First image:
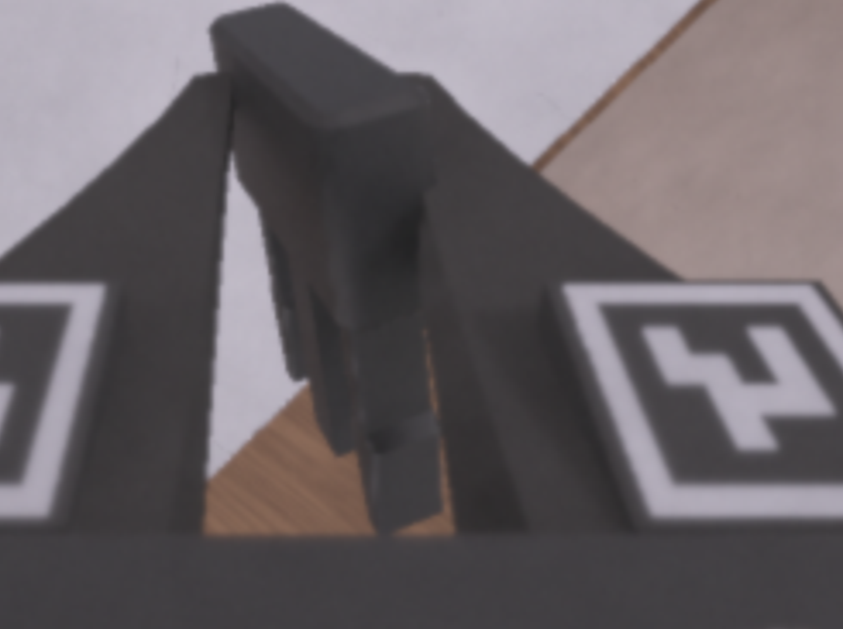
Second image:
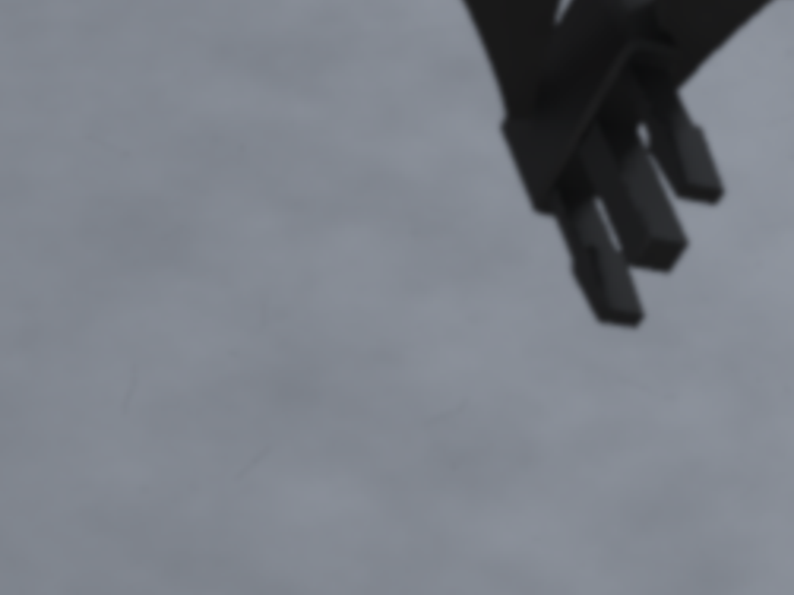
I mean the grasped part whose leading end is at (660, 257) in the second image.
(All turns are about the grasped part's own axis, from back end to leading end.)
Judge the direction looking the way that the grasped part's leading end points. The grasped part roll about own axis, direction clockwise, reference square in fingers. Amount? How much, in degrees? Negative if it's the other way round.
-19
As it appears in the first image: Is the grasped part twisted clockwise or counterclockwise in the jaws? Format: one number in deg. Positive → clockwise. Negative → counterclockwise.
-19
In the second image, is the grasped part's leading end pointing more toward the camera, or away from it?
toward
